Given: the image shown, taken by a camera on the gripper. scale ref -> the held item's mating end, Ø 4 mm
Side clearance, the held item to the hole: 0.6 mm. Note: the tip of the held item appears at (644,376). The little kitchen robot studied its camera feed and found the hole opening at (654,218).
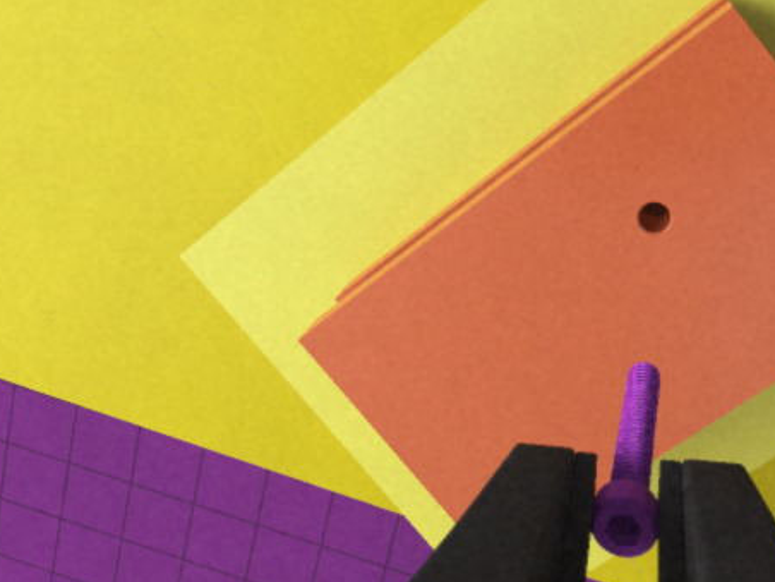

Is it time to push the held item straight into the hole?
Not yet. Tilt the held item's back end 2 degrees to the right, pivoting on its tip. Move the held item 6.9 mm nearer to the camera. Then push it straight in.

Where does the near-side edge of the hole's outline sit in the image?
(655,202)

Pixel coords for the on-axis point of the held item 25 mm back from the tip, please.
(625,518)

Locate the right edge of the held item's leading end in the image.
(660,377)

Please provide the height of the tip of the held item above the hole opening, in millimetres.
36.3 mm

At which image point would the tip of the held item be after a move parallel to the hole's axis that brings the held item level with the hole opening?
(651,258)
